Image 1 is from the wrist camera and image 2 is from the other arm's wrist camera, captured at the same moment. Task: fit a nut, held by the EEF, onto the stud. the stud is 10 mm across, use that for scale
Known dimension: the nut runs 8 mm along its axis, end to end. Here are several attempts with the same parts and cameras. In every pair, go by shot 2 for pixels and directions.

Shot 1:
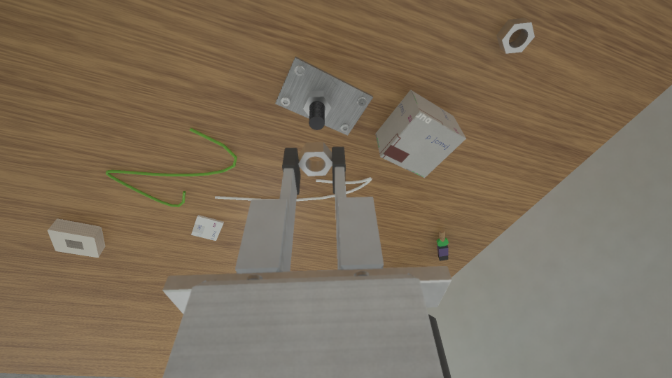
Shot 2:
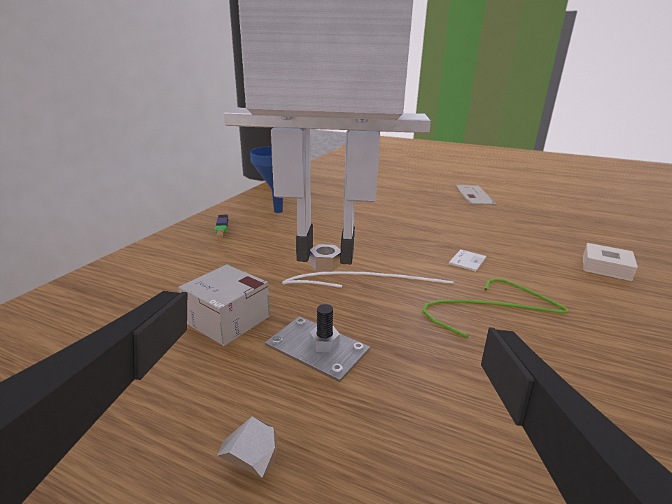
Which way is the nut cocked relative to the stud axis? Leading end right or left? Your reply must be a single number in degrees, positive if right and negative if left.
0
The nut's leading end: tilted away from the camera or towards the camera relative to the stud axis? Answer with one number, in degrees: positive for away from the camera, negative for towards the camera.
0
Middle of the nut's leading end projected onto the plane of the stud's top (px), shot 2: [325, 308]

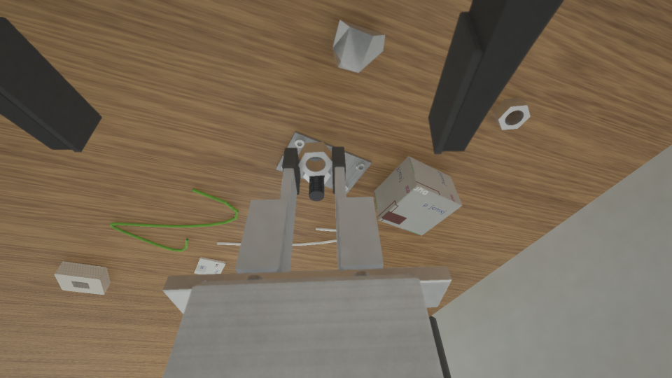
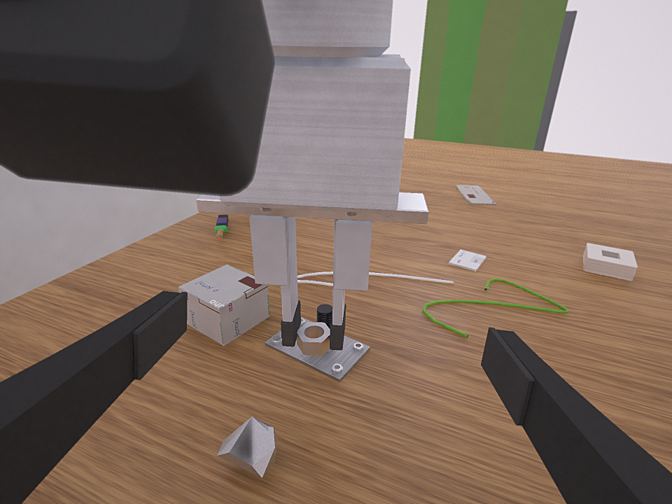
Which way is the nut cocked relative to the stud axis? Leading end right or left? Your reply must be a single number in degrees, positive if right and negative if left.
2
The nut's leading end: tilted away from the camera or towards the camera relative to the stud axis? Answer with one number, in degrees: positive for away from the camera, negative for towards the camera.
1
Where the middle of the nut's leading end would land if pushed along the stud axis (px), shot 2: [314, 345]

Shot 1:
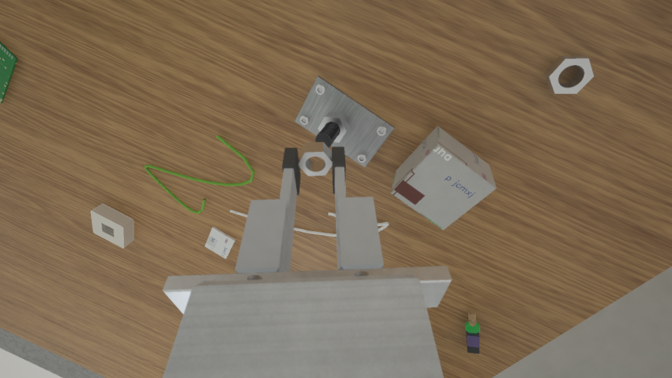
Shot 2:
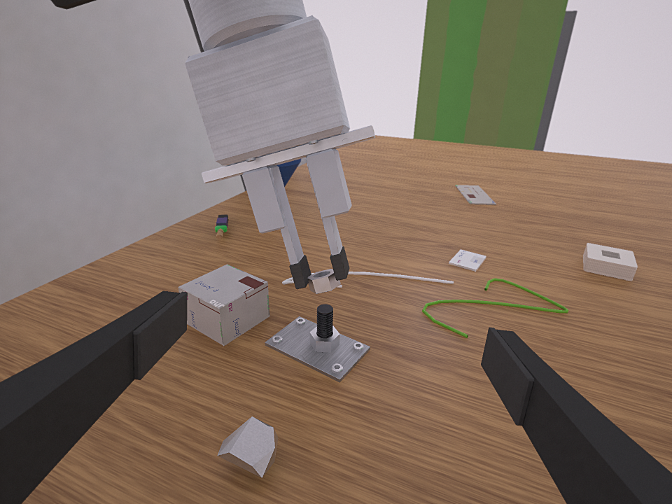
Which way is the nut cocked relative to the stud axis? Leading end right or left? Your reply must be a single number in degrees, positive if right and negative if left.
16
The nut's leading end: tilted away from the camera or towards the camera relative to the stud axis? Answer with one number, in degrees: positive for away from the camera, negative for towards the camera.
-14
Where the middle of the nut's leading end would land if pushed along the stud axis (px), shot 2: [325, 306]

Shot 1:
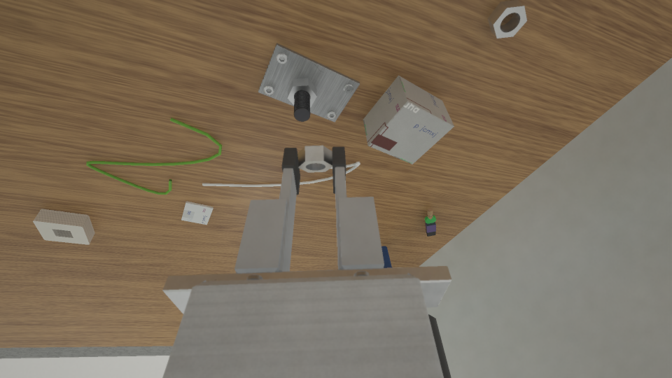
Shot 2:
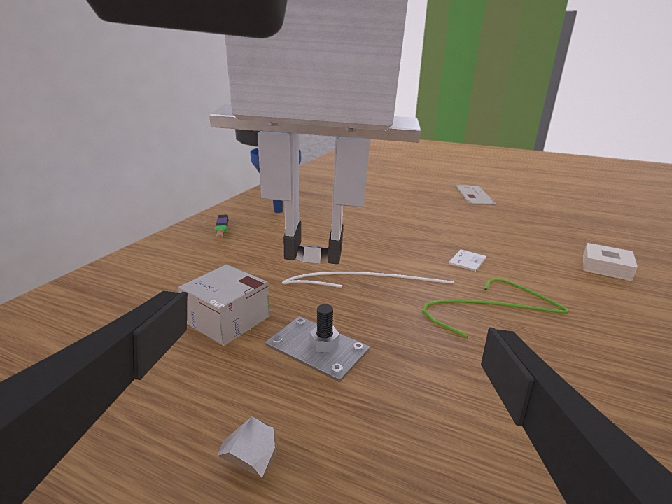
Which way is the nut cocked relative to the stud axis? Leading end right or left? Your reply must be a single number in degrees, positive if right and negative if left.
-4
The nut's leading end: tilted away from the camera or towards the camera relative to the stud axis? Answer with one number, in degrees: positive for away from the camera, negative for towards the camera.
-21
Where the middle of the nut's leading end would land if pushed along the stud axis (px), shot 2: [313, 307]

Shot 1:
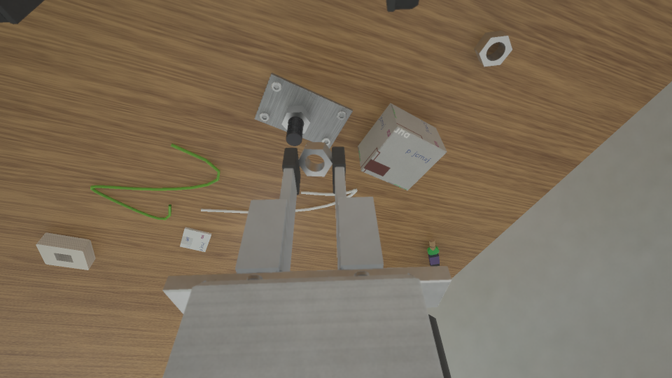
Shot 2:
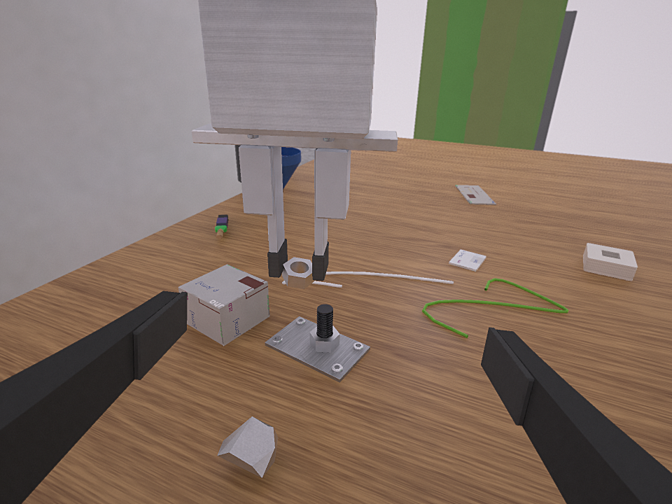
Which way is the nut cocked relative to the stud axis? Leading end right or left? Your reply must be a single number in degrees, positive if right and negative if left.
-6
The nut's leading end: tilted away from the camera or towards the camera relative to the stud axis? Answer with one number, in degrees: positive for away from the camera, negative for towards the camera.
11
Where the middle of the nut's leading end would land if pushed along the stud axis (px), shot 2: [299, 311]
